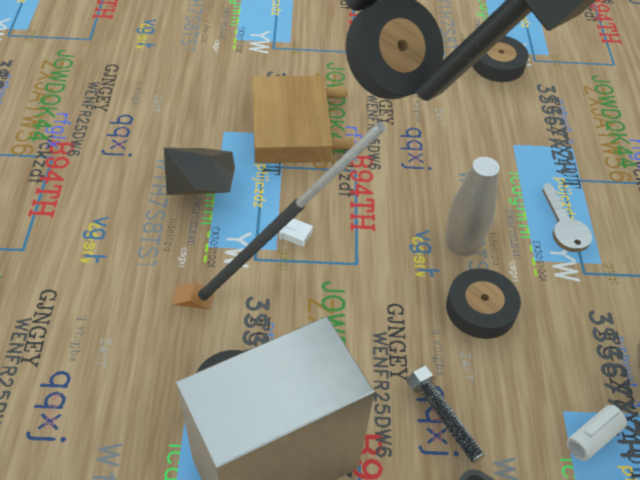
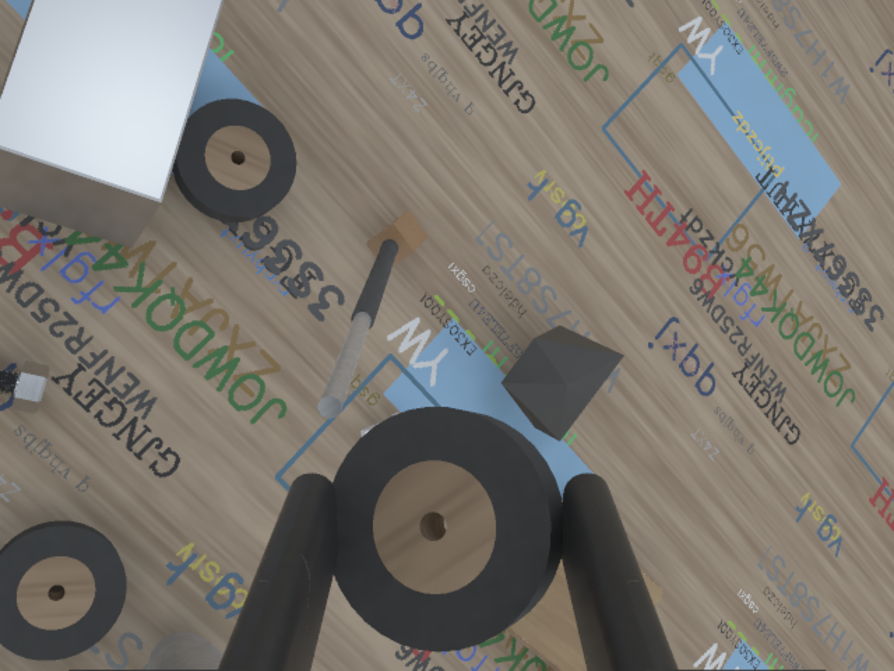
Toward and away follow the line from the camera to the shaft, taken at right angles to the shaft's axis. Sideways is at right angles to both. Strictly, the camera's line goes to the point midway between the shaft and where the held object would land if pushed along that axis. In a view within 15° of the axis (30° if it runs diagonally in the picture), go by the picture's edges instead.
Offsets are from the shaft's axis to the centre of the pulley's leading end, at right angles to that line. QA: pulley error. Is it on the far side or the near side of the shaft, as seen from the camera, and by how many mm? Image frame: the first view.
Far side, 20.1 mm

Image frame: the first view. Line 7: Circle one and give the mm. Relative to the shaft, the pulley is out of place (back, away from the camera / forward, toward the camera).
Back, away from the camera, 20.1 mm

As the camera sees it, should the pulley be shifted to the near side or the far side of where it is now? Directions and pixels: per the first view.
the near side

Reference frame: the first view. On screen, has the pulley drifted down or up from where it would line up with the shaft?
Up

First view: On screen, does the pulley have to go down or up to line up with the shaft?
Down

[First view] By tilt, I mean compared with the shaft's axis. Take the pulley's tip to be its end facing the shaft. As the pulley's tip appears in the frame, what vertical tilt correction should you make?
Tip tilted down

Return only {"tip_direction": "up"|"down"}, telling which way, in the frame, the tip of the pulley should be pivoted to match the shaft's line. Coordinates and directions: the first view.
{"tip_direction": "down"}

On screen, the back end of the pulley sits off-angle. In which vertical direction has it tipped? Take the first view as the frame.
Down

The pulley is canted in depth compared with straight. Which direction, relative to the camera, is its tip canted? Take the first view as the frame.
Away from the camera

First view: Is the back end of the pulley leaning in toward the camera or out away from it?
toward

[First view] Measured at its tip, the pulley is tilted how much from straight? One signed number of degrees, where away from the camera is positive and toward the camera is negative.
+27°
